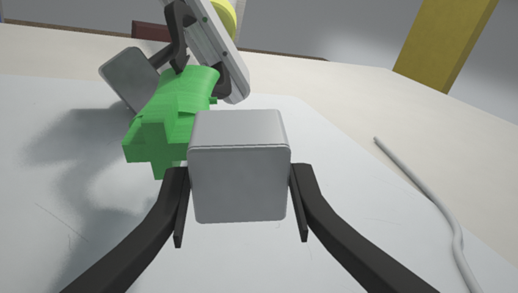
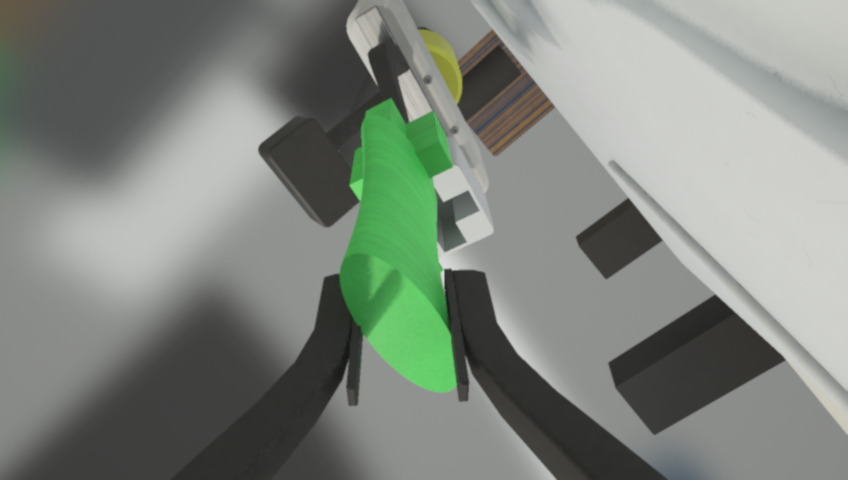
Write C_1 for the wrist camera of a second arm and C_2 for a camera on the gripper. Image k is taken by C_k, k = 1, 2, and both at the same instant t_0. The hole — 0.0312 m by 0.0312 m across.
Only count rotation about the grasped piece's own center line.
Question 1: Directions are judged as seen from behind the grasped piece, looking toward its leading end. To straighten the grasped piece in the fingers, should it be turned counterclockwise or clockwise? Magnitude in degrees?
clockwise, 27°
